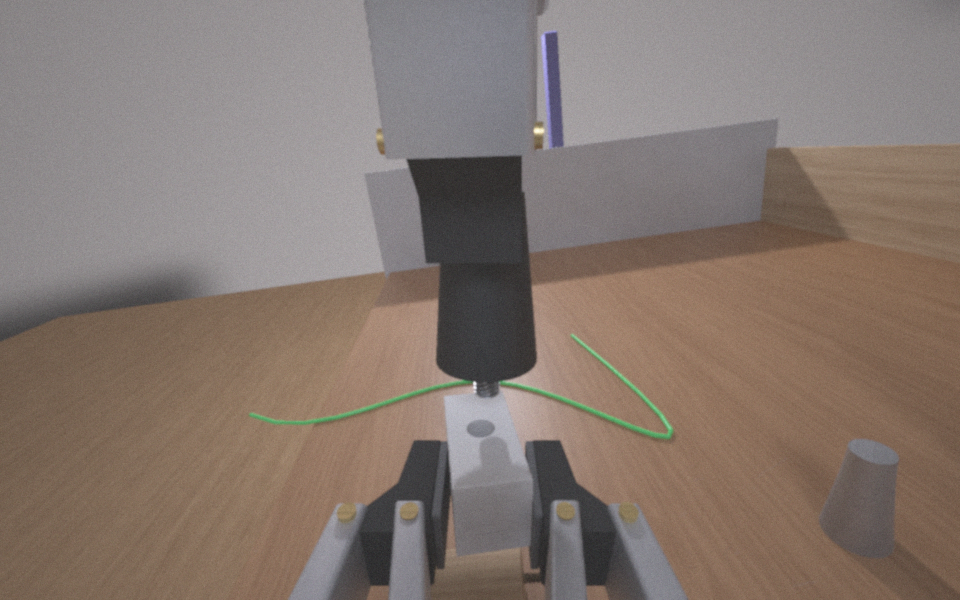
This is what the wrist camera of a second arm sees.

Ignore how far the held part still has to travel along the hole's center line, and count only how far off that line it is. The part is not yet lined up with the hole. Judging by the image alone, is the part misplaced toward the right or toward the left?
Toward the right
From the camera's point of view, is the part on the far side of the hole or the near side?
The far side
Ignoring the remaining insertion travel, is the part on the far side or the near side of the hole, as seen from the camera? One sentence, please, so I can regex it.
It is on the far side.
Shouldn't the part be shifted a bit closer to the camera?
Yes
